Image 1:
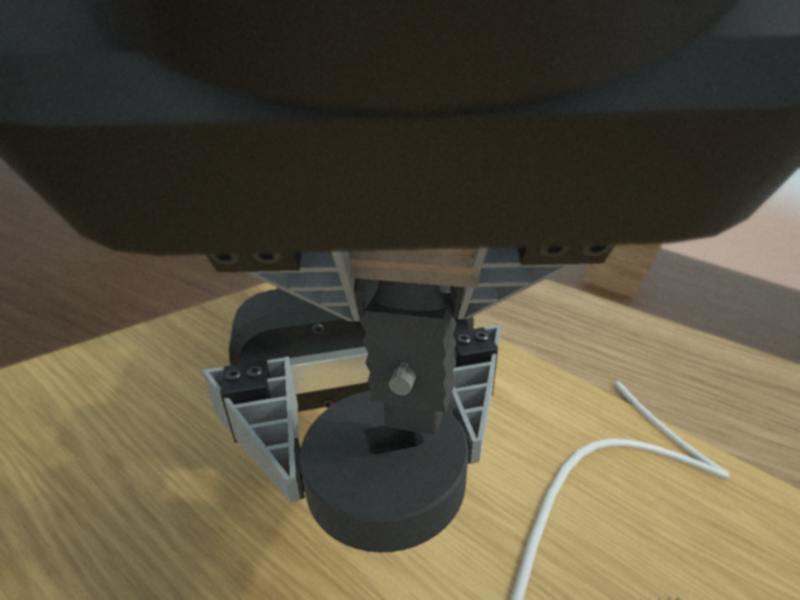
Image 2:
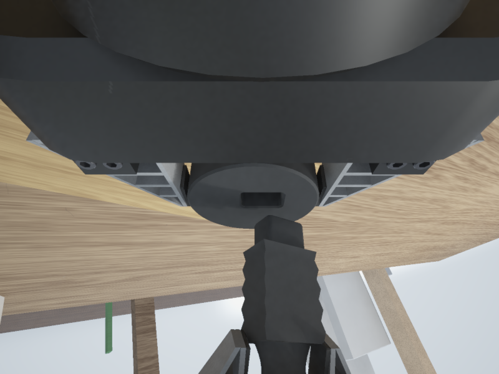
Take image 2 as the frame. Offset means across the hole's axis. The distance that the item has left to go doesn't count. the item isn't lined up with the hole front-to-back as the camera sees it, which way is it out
back, away from the camera

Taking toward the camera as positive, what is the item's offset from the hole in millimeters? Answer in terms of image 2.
-4 mm

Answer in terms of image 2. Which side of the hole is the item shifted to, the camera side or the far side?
The far side, 4 mm.

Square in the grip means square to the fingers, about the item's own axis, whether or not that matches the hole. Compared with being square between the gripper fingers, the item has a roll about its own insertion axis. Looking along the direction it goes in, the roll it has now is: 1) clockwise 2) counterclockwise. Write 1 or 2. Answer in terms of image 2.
1

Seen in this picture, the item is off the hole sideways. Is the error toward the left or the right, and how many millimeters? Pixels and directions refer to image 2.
Toward the right, 7 mm

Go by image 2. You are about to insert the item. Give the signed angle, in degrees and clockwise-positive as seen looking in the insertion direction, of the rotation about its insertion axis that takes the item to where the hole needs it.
-29°

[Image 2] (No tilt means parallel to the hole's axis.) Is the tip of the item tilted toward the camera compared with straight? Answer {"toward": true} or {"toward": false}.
{"toward": false}

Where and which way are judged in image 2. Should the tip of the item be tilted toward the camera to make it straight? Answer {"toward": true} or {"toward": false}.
{"toward": true}

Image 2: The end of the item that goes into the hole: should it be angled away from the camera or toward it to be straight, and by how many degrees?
Toward the camera, 2°
